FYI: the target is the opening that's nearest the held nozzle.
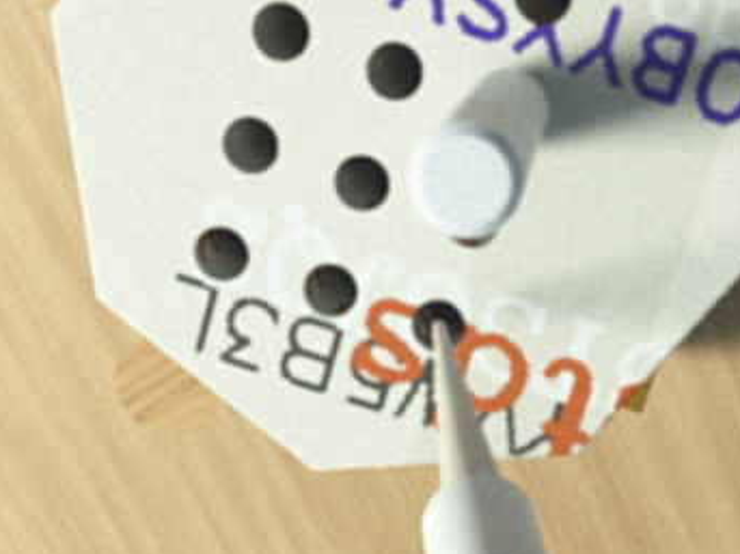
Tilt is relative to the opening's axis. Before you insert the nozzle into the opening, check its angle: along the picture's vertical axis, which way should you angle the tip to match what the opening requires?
Down
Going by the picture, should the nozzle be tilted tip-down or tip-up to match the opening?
tip-down
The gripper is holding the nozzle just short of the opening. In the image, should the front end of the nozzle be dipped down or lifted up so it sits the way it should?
down
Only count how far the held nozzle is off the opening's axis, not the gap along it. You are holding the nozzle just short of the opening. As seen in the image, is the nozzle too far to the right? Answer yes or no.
Yes
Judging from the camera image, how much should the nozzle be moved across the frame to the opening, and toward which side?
0.7 mm toward the left
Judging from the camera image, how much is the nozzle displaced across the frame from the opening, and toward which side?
0.7 mm toward the right
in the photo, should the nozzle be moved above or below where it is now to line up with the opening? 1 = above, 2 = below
2
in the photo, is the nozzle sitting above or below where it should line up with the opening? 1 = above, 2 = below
1
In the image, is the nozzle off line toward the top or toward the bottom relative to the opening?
Toward the top
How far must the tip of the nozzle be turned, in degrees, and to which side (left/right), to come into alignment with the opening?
9.0 degrees, right
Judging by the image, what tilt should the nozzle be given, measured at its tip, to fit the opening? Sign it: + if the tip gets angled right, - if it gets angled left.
9.0°
